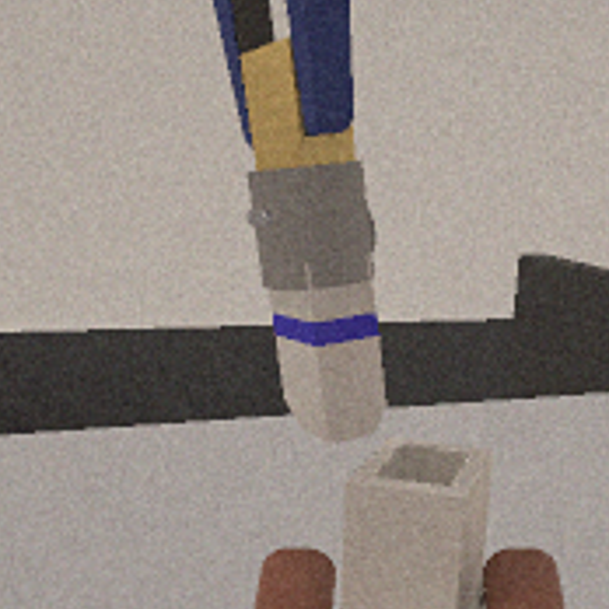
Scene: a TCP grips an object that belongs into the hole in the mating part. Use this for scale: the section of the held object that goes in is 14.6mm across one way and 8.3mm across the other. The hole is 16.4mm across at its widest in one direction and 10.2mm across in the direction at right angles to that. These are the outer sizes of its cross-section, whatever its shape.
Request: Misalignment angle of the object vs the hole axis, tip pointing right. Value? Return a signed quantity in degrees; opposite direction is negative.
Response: 9.2
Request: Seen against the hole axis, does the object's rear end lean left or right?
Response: Left
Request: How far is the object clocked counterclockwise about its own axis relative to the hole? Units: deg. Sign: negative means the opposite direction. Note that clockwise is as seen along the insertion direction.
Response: 40.4
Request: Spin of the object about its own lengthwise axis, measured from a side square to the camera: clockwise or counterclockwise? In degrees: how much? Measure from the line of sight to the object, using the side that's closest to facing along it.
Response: Counterclockwise, 21.2°
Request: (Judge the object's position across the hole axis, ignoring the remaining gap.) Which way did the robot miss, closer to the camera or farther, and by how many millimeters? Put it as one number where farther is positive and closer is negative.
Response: -6.1 mm
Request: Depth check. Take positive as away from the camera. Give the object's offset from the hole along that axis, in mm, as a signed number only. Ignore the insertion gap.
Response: -6.1
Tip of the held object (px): (337, 431)
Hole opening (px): (424, 463)
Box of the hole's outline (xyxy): [372, 443, 471, 485]
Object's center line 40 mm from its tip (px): (297, 109)
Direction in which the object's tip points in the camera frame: [0.10, 0.95, 0.30]
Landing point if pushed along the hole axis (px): (335, 472)
